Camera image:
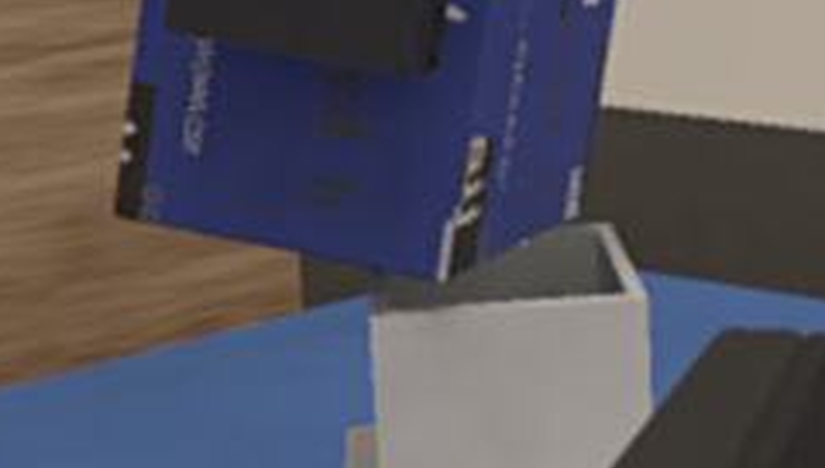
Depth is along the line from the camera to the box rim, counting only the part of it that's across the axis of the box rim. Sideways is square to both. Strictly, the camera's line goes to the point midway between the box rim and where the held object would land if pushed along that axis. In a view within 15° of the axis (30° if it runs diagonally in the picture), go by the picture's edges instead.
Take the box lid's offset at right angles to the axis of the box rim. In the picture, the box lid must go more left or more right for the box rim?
More right
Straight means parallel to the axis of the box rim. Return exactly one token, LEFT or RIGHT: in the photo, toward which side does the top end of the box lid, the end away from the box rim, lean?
RIGHT
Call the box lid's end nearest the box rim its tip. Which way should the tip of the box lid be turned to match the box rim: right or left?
Right
